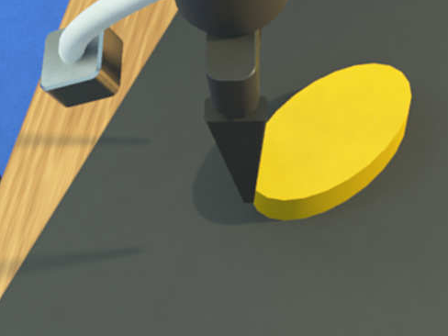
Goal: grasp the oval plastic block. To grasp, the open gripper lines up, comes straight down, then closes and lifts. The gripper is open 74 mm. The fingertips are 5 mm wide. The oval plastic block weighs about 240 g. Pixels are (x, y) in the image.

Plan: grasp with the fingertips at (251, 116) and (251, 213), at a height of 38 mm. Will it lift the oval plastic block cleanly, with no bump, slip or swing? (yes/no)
no
